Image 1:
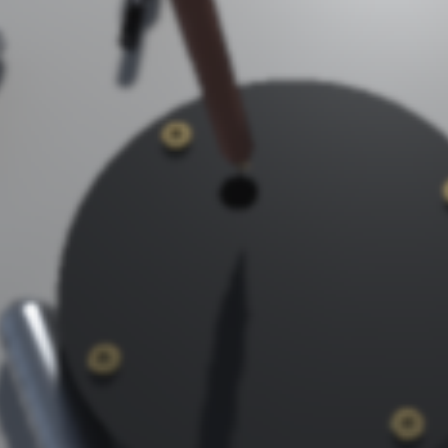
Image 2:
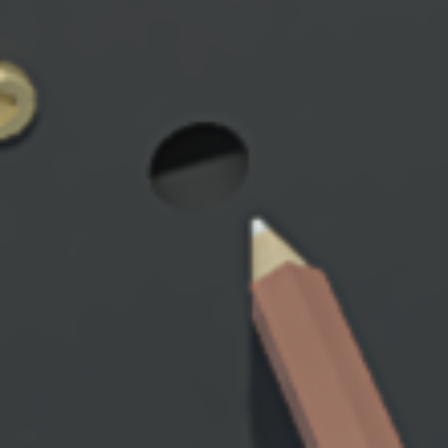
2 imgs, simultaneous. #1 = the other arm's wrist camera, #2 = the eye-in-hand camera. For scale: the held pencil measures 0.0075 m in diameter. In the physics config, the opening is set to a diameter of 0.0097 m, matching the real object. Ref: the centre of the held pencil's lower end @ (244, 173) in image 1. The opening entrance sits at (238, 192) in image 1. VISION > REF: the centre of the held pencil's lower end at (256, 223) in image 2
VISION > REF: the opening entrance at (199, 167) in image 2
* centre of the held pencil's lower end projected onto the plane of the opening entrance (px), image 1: (250, 194)
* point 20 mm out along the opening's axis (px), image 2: (255, 289)
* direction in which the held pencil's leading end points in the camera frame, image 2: [-0.32, -0.70, 0.64]
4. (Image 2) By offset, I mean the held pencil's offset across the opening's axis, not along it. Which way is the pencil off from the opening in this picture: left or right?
right
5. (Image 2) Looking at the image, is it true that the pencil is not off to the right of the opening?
No
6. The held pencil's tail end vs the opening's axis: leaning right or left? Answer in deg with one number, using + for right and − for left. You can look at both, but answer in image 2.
-1.2
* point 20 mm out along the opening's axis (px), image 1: (227, 150)
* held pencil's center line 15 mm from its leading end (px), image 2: (300, 324)
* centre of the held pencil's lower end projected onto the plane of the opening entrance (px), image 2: (227, 161)
